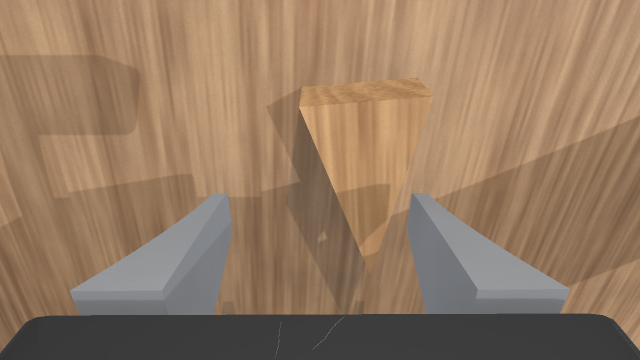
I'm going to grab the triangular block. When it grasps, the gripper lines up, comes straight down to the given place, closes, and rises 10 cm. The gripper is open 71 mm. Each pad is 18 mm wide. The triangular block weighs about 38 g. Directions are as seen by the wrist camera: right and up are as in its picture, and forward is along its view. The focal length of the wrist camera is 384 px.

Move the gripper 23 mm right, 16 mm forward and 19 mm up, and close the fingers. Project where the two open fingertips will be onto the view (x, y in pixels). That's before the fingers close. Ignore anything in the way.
(290, 164) and (453, 163)

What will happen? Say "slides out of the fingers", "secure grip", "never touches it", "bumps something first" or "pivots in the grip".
secure grip
